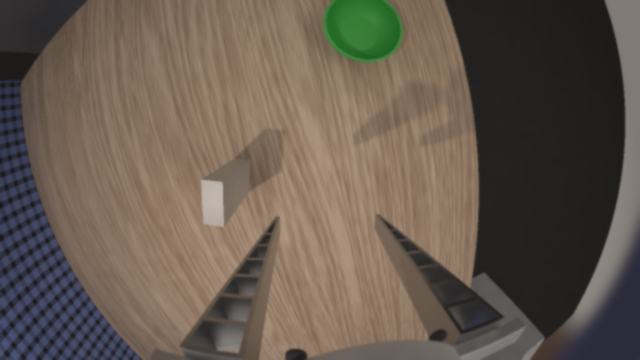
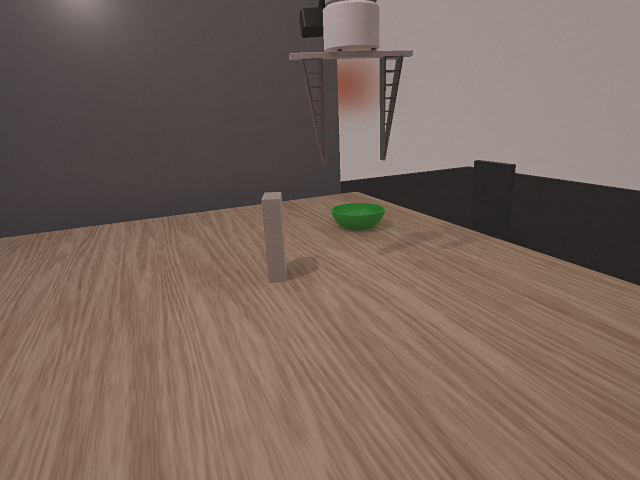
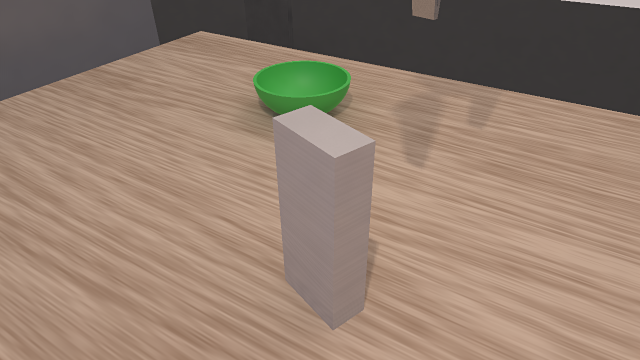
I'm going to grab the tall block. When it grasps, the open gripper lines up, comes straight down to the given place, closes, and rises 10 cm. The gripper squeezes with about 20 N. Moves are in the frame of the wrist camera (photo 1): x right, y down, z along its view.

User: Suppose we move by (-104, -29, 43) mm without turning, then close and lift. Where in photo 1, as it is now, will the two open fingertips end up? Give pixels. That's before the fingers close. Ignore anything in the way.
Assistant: (183, 180) and (246, 179)

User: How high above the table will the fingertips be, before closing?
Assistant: 74 mm

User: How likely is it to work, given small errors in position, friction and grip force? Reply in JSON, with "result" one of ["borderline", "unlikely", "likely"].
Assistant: {"result": "likely"}

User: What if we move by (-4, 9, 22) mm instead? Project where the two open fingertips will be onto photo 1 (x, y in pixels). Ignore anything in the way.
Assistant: (279, 229) and (363, 227)

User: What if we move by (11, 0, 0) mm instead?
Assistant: (296, 223) and (389, 220)

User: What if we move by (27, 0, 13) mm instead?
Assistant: (320, 221) and (404, 217)

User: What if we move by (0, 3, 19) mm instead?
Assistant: (284, 223) and (368, 221)

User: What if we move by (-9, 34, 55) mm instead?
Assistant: (281, 247) and (350, 246)

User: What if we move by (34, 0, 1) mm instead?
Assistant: (330, 223) and (418, 219)

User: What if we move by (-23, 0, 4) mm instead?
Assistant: (250, 221) and (342, 220)

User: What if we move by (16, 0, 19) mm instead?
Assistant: (305, 219) and (388, 216)
